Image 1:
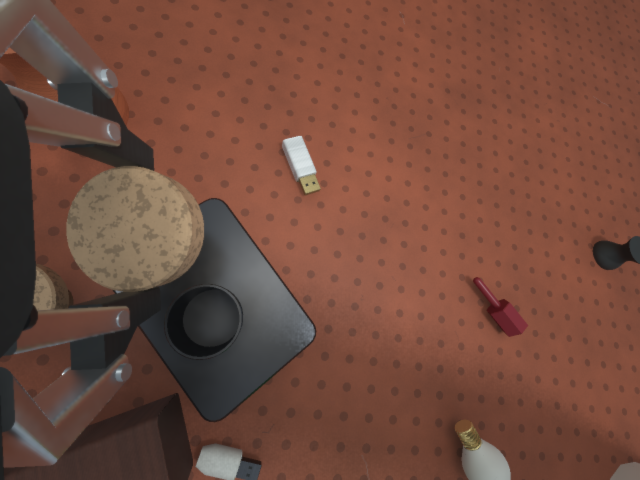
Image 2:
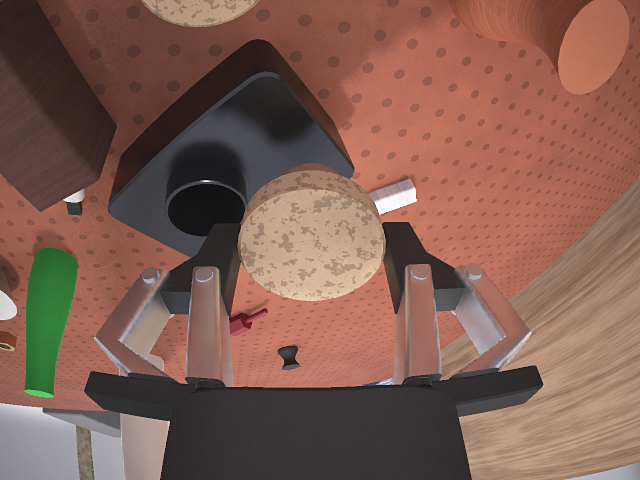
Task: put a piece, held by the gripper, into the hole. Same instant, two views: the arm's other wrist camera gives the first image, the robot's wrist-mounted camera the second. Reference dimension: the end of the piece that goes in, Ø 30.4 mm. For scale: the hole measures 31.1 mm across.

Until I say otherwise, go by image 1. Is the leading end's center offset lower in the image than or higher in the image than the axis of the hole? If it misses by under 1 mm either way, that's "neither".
Higher
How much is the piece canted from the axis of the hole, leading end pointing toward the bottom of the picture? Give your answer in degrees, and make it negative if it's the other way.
-13
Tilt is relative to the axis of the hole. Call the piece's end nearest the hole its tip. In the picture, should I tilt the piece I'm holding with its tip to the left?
Yes
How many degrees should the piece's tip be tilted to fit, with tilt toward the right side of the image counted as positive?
-13°
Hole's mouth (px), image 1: (204,320)
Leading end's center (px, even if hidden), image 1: (176,231)
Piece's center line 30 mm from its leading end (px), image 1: (131,229)
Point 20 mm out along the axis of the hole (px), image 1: (196,323)
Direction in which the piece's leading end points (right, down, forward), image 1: [0.00, 0.00, 1.00]
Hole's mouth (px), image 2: (206,212)
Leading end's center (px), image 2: (311,194)
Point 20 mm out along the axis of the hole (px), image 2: (207,254)
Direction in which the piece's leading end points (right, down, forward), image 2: [-0.03, -0.65, 0.76]
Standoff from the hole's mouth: 9 mm
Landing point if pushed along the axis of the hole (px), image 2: (306,177)
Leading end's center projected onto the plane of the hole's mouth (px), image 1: (180,236)
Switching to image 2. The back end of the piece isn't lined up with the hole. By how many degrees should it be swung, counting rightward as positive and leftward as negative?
+12°
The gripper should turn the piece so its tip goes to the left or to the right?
So the tip goes to the left.
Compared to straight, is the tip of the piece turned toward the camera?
No
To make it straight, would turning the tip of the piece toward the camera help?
Yes
